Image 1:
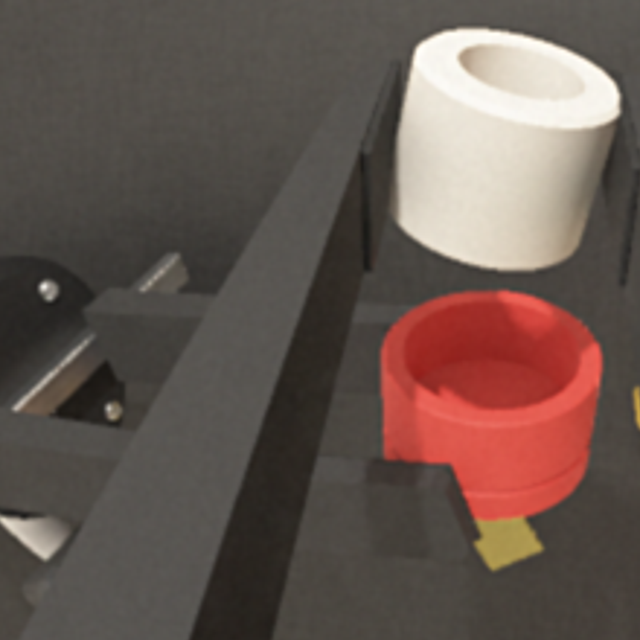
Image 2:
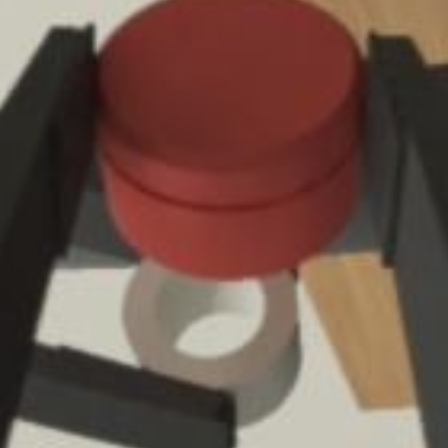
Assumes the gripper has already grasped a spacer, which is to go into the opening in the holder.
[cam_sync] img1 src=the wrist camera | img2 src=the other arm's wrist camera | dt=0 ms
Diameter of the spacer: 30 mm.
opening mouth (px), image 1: (492, 351)
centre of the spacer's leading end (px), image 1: (484, 210)
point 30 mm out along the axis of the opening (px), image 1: (501, 198)
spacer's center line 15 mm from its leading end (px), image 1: (507, 122)
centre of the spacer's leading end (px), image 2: (209, 306)
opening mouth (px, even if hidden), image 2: (232, 182)
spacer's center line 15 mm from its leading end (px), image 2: (218, 341)
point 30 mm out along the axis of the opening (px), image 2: (238, 300)
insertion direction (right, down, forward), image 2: [-0.06, -0.74, -0.67]
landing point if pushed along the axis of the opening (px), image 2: (199, 188)
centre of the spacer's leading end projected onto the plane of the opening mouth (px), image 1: (476, 367)

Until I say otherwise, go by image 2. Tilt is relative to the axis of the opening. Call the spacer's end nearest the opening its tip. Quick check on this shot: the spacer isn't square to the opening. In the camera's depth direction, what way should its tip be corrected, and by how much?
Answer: Away from the camera, 10°

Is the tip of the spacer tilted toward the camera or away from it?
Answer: toward

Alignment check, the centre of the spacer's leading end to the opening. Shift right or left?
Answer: right

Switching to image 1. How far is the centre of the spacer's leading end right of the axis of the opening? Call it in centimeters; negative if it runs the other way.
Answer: -0.25

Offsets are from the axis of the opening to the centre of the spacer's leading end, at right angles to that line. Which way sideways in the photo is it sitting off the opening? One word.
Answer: left
